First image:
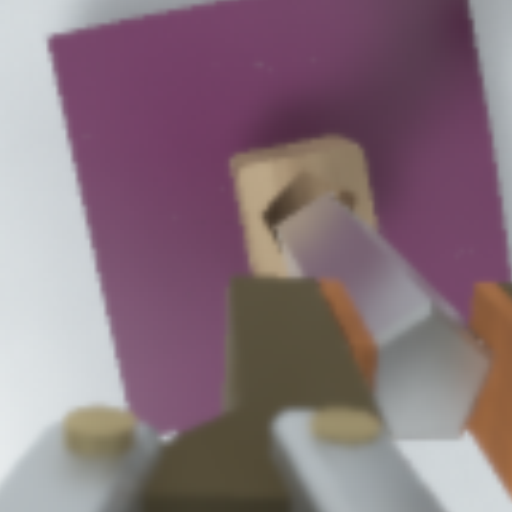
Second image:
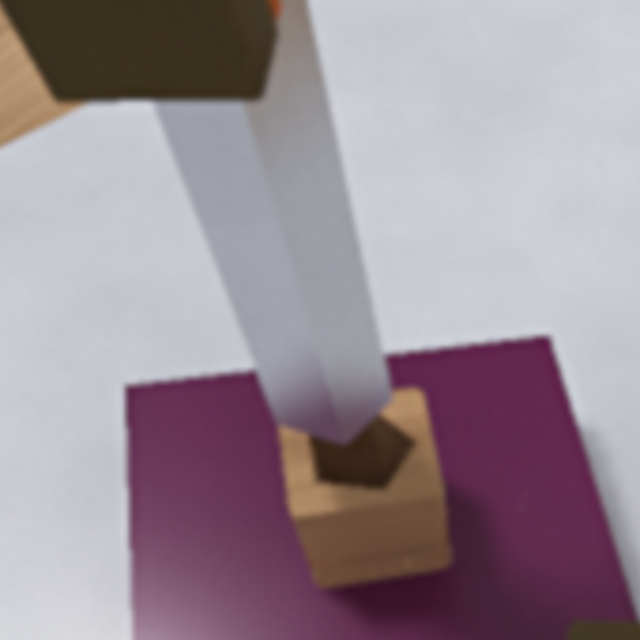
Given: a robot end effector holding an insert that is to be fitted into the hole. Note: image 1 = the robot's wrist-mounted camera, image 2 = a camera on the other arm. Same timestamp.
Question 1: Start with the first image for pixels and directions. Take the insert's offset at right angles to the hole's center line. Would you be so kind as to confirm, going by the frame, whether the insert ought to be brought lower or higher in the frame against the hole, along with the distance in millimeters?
Higher, 1.8 mm

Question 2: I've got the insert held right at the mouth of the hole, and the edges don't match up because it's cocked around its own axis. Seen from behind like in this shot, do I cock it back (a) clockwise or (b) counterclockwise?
b

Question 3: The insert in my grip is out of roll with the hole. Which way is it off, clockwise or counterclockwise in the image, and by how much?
Clockwise, by 13°.

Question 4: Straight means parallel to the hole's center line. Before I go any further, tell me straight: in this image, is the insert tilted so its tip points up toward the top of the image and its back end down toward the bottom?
Yes
